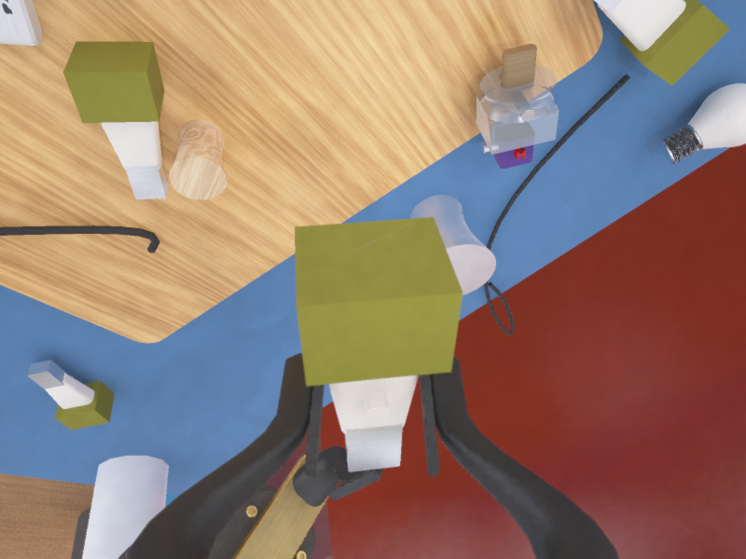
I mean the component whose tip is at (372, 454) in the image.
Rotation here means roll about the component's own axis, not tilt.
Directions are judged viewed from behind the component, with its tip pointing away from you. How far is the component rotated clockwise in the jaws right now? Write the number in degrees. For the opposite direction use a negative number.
-7
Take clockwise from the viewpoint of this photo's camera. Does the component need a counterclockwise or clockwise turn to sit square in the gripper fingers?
Clockwise
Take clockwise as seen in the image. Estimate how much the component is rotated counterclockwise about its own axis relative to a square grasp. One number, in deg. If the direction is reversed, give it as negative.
7
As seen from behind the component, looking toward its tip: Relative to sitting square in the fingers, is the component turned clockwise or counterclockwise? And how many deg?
7° counterclockwise
